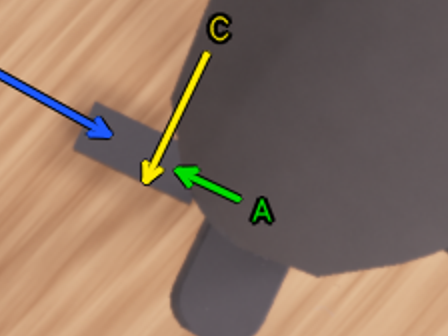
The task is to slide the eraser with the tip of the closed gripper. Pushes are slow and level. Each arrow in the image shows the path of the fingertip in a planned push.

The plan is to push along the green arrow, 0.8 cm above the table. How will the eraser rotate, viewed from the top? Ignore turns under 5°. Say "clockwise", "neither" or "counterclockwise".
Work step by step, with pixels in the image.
The push goes from (238, 199) to (178, 170).
In the image, it goes mostly left.
The center of mass is at (142, 154).
The push's line passes through the center of mass.
Pushing left, through the center of mass, slides it with almost no turn.
Answer: neither
